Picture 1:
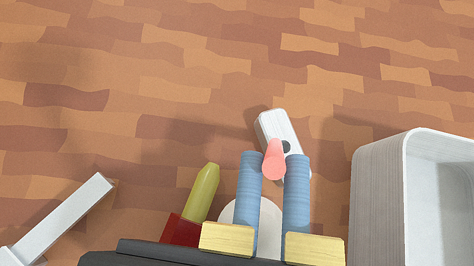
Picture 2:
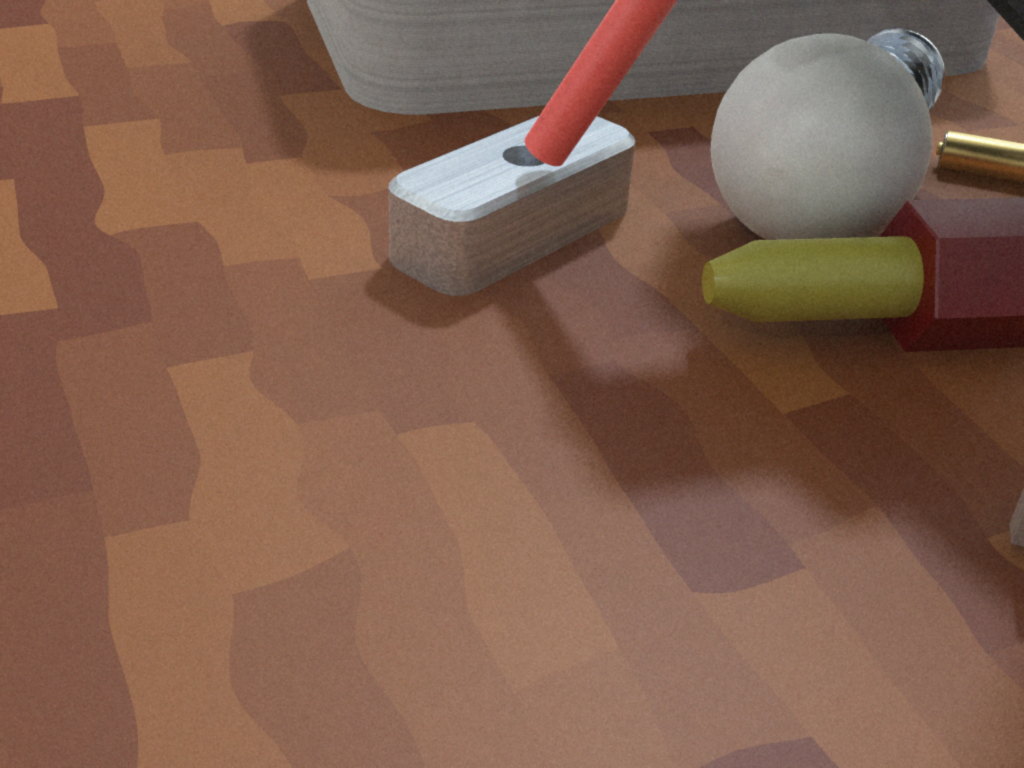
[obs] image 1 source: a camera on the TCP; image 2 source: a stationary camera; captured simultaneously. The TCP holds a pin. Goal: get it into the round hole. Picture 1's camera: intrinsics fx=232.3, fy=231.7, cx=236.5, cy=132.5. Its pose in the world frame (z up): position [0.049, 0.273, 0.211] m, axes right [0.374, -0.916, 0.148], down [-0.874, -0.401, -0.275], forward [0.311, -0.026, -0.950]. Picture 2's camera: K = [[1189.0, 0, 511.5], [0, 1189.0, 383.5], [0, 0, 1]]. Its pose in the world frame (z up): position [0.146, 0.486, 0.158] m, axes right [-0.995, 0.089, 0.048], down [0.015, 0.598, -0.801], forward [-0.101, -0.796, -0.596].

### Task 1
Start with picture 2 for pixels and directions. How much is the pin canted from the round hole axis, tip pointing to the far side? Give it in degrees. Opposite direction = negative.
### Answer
+6
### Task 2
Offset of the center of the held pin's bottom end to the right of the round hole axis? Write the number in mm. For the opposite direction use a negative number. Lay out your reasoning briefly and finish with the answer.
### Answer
Tip at (544,150), round hole at (525,156)
Gap along the axis ≈ 5.6 mm
Pushed straight in, it lands at (542,172)
Its miss has a component of 18.2 px right
Scale that way ≈ 4.25 px/mm
Offset = 18.2 / 4.25 = 4.3 mm
Final answer: +4.3
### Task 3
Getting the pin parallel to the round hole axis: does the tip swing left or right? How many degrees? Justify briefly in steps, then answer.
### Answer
Tip at (544,150)
30 mm back along its center line: (615,45)
If it were straight, that would be at (553,21)
The difference has a component of 63.4 px right
At about 4.67 px/mm, that's 63.4 / 4.67 = 13.6 mm
Its back end leans asin(13.6 / 30) = 27° that way, so its tip points left
Final answer: 27° right
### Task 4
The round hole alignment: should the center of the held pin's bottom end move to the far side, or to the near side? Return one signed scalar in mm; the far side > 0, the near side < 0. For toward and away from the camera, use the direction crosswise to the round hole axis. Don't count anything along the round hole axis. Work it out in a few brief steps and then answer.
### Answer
Picture 2: tip at (544,150), round hole at (525,156)
Picture 1: tip at (275,144), round hole at (284,146)
Let g be the gap along the axis, d the offset away from picture 2's camera, and s the offset to the right in picture 2
s ≈ 4.3 mm
In picture 2 it looks 1.5 mm out along the axis: 0.9 g + 0.43 d = 1.5
In picture 1 it looks -5.2 mm across the axis (down is positive): 0.89 d + 0.46 s = -5.2
Solving: g = 5.5 mm, d = -8.1 mm
Final answer: +8.1
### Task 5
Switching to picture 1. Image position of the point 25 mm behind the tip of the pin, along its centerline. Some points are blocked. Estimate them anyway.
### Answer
(275,148)
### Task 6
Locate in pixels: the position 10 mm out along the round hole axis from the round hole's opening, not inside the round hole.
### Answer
(288,143)
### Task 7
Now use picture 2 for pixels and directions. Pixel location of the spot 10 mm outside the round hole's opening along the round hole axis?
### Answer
(528,116)
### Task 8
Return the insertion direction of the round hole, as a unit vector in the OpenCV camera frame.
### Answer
[-0.05, 0.80, 0.60]
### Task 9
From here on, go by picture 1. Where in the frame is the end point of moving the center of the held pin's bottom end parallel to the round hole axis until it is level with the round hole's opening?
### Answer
(273,145)
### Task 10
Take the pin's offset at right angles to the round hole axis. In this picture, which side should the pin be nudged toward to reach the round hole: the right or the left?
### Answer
It should be nudged toward the right.
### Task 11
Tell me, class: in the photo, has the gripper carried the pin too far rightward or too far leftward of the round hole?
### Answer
It has carried it too far leftward.
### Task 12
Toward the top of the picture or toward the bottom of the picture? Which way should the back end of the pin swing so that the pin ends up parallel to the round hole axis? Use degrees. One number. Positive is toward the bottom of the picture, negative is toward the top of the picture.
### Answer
-20
